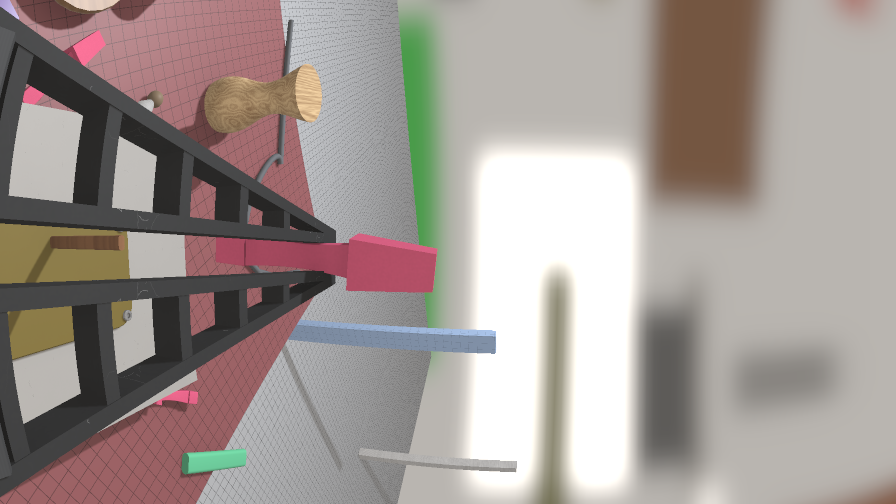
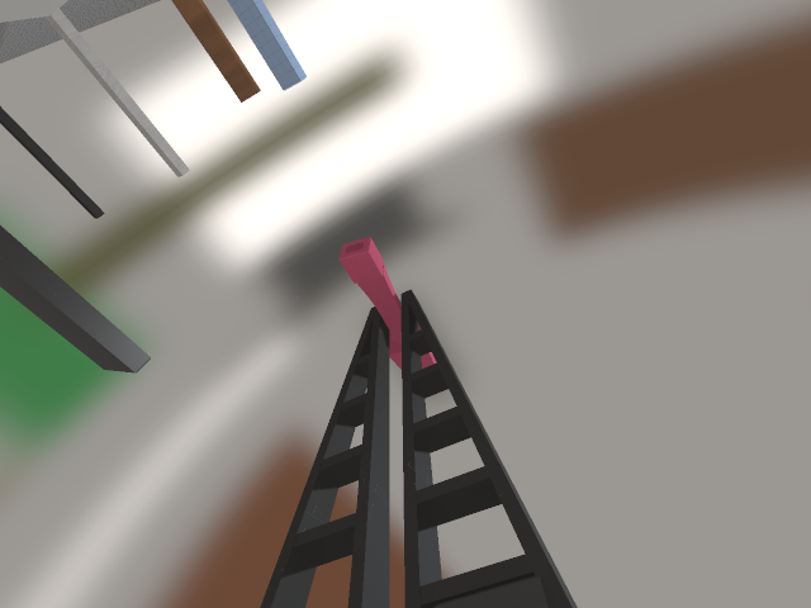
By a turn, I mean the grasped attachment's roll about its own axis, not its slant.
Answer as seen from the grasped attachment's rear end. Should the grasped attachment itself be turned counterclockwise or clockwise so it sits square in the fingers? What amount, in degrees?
clockwise, 10°
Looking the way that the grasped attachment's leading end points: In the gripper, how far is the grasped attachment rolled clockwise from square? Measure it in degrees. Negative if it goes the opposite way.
-10
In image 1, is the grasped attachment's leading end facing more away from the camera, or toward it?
away
